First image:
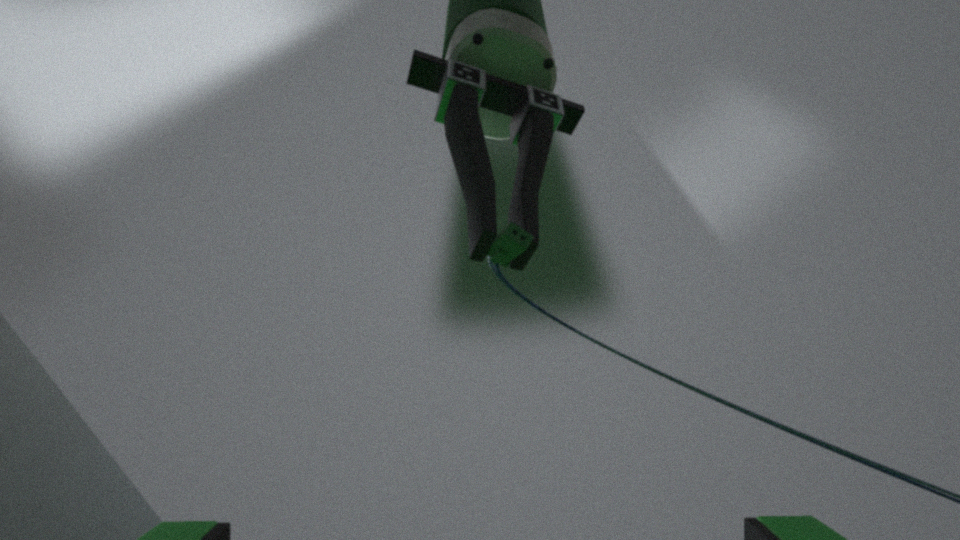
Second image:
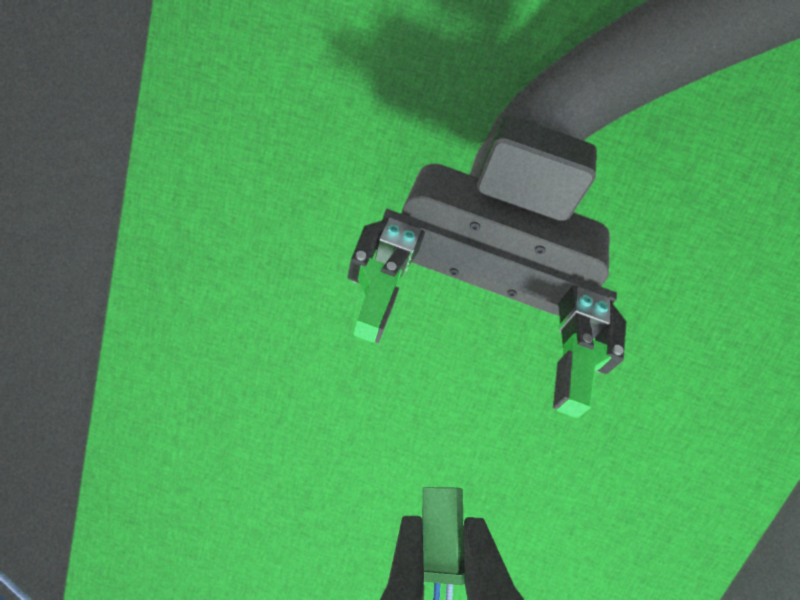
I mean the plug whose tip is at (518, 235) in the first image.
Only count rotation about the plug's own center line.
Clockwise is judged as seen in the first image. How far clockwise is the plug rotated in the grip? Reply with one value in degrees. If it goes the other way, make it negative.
22.8
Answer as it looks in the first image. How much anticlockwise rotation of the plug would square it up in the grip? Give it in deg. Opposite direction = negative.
22.8
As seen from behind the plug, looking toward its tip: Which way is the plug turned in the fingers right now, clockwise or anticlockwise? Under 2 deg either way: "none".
anticlockwise
